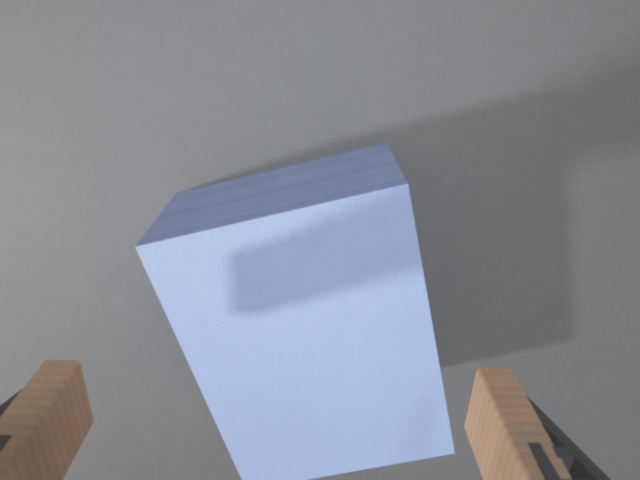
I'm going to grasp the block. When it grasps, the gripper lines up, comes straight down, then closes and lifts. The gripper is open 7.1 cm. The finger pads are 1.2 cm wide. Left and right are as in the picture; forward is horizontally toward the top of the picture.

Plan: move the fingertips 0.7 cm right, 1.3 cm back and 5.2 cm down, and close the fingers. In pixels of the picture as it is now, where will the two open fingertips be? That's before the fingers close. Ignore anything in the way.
(195, 299) and (435, 304)

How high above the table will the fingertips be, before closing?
0.3 cm

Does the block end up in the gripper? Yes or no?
Yes

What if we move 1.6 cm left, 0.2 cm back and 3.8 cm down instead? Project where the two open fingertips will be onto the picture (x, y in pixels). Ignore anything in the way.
(88, 293) and (364, 298)

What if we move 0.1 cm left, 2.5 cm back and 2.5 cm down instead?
(145, 395) and (422, 400)
